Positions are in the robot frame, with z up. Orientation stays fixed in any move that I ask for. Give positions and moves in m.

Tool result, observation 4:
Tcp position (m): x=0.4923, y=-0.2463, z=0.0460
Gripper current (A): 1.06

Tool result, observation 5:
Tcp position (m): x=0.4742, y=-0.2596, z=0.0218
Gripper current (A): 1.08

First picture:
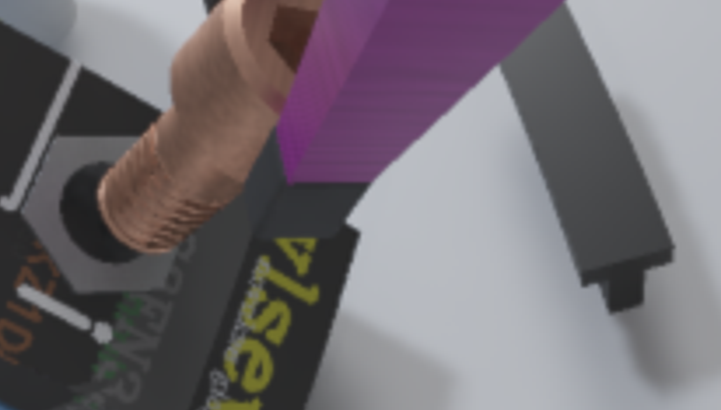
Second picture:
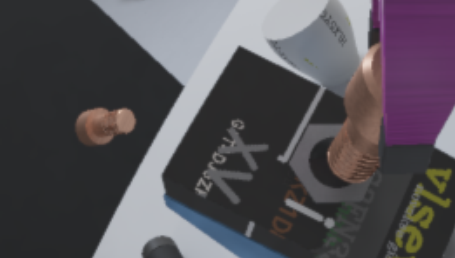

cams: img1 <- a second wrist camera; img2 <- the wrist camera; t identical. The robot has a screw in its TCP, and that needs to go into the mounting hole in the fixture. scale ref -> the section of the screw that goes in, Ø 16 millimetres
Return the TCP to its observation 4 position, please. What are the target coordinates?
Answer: x=0.4923, y=-0.2463, z=0.0460
